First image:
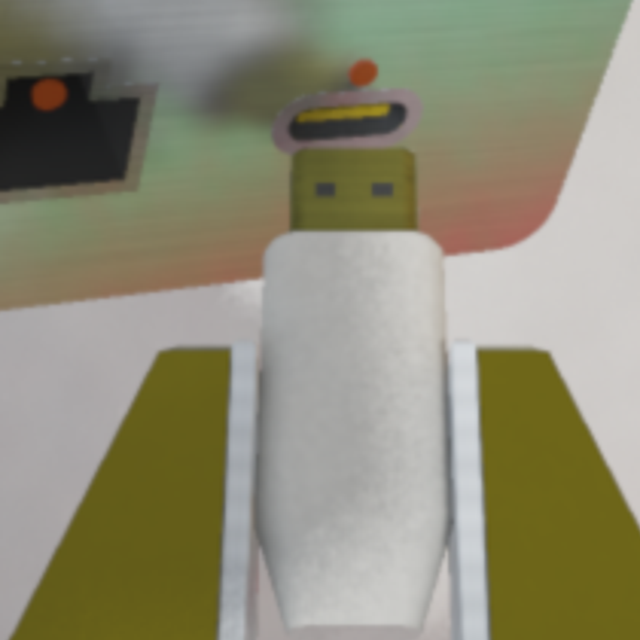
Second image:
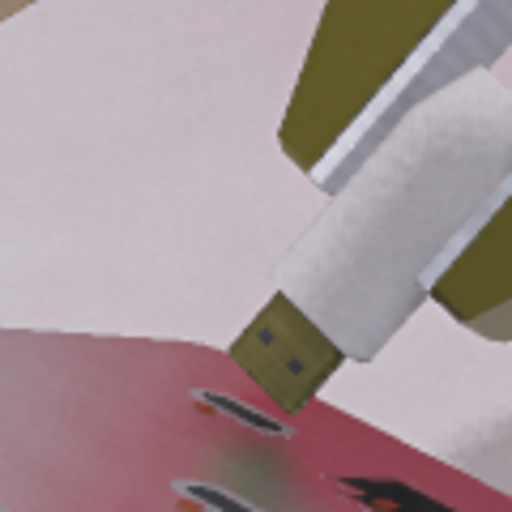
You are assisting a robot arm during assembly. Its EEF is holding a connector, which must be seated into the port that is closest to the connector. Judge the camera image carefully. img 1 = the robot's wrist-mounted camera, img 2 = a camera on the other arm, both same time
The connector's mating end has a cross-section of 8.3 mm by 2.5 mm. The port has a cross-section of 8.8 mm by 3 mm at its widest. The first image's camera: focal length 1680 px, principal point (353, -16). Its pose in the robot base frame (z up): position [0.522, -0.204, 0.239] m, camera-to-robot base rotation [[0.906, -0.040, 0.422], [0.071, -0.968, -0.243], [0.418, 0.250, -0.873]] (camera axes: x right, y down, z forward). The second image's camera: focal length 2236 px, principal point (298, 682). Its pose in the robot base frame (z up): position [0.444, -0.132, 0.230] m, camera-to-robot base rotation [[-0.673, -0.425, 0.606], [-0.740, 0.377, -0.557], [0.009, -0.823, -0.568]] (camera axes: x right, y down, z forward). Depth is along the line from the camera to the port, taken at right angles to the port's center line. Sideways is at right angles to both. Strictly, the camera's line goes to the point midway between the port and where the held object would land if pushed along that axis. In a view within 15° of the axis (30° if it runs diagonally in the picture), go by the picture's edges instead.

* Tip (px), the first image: (353, 155)
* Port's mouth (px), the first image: (348, 121)
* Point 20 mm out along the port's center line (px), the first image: (473, 340)
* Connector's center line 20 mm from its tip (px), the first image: (353, 447)
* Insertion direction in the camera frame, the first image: [-0.37, -0.58, 0.73]
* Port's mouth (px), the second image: (241, 412)
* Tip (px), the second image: (259, 384)
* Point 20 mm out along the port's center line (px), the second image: (307, 175)
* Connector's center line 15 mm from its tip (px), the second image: (381, 245)
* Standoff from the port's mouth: 3 mm
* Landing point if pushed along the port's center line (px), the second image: (251, 414)
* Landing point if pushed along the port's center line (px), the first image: (339, 129)

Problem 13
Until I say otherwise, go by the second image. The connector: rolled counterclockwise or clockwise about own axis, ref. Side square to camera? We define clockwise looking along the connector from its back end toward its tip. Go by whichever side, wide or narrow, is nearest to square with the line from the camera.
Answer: Clockwise

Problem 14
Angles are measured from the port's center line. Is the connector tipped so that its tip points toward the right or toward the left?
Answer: Its tip points toward the left.

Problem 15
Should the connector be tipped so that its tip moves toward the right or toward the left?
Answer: Its tip should move toward the right.

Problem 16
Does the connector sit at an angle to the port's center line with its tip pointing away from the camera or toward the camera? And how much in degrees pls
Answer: 2° toward

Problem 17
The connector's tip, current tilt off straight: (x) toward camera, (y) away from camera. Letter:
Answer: x

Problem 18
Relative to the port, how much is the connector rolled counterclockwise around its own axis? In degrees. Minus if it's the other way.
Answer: +16

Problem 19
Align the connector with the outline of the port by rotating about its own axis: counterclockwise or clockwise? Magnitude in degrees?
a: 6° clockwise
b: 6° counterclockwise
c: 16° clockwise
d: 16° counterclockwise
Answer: c
